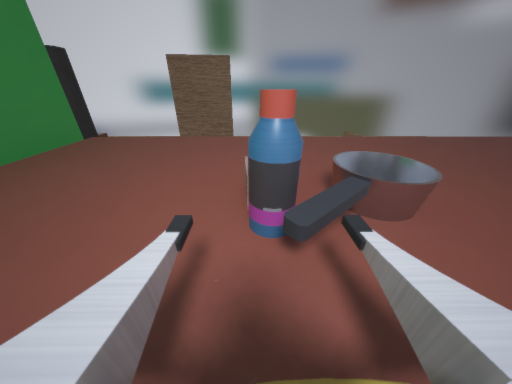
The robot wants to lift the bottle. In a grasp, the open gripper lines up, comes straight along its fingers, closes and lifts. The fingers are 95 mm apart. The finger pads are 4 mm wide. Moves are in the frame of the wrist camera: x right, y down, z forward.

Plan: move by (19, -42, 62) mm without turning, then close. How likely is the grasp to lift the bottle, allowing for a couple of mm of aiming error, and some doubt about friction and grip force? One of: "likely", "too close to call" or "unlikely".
likely
